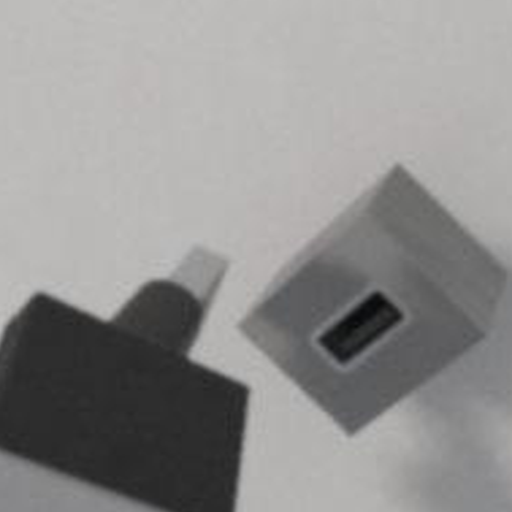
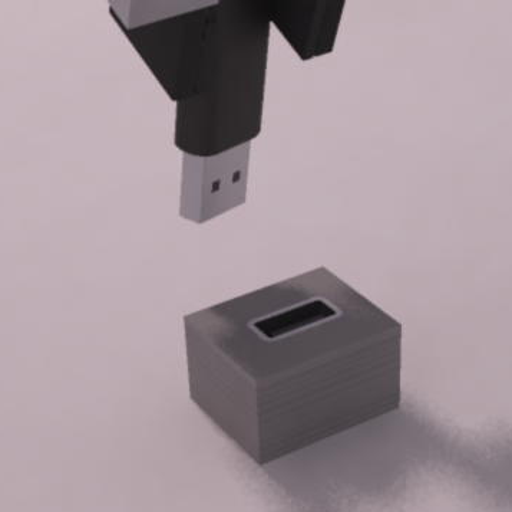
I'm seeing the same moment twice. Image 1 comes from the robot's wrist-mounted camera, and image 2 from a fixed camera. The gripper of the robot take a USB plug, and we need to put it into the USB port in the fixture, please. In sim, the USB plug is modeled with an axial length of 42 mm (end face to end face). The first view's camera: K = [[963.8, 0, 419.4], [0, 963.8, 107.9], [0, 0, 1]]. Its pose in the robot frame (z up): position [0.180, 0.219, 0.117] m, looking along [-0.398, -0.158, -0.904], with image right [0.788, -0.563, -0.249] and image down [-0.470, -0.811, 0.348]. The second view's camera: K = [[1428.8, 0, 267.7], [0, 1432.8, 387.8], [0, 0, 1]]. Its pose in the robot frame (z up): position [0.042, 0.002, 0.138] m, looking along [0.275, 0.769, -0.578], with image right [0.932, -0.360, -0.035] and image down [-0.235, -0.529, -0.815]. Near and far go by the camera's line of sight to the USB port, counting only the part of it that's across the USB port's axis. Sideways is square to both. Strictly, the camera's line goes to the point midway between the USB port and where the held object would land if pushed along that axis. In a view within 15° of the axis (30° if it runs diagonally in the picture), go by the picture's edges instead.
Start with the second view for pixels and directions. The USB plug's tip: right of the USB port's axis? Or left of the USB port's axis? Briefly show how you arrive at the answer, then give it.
Tip at [212, 209], USB port at [295, 318]
Gap along the axis ≈ 12.4 mm
Pushed straight in, it lands at [216, 275]
Its miss has a component of 76.2 px left
Scale that way ≈ 6.16 px/mm
Offset = 76.2 / 6.16 = 12.4 mm
So: Left
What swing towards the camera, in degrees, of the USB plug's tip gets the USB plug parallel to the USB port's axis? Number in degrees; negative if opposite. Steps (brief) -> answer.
If it were straight, the USB plug would be seen about 62° from end-on
It's seen about 65° from end-on
Its rear end leans 65 - 62 = 3° away from the camera, so its tip points towards the camera
So: -3
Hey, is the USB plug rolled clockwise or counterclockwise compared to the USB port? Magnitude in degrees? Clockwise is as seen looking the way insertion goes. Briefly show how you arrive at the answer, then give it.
Across its tip, its midline runs from [201, 205] to [223, 214]
Matched to the USB port, that would run from [205, 203] to [219, 215]
So it's rolled about 21° counterclockwise
So: Counterclockwise, 21°
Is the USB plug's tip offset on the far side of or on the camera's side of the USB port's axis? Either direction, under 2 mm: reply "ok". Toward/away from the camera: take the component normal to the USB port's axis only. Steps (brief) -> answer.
The second view: tip at [212, 209], USB port at [295, 318]
The first view: tip at [197, 292], USB port at [359, 328]
Let g be the gap along the axis, d the offset away from the second view's camera, and s the offset to the right in the second view
s ≈ -12.4 mm
In the second view it looks 17.9 mm out along the axis: 0.84 g + 0.54 d + 0.02 s = 17.9
In the first view it looks 5.6 mm out along the axis: 0.62 g - 0.59 d - 0.52 s = 5.6
Solving: g = 12.3 mm, d = 14.4 mm
So: Far side
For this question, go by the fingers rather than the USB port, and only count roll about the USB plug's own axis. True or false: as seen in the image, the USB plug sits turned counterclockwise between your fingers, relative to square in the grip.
True
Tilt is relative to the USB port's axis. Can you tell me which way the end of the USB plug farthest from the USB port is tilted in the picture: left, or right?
Right
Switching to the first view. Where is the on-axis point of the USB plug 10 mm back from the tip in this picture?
[163, 335]
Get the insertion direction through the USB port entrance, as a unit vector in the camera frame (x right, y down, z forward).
[0.25, -0.35, 0.90]
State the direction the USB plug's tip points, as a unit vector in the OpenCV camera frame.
[0.14, -0.28, 0.95]
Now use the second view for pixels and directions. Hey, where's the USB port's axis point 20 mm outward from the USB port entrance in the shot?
[292, 206]
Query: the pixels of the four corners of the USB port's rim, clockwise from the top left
[252, 324], [319, 299], [337, 313], [269, 339]
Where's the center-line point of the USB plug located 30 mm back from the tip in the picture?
[226, 27]
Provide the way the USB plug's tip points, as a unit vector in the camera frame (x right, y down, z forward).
[-0.09, 0.84, 0.53]
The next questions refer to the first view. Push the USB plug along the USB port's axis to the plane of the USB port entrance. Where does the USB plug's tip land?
[240, 242]
